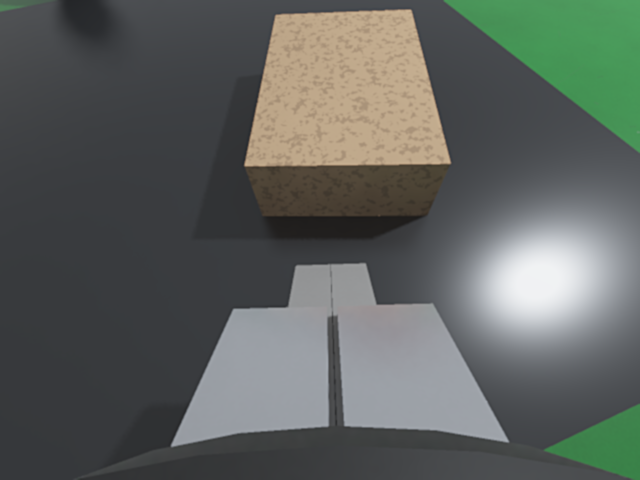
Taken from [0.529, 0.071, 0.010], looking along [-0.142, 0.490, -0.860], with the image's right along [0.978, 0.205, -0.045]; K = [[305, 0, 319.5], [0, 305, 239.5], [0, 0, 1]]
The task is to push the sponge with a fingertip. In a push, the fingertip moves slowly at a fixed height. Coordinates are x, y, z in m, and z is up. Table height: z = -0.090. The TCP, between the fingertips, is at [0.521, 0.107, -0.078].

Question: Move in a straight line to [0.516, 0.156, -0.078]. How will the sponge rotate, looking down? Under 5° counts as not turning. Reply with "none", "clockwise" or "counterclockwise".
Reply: none
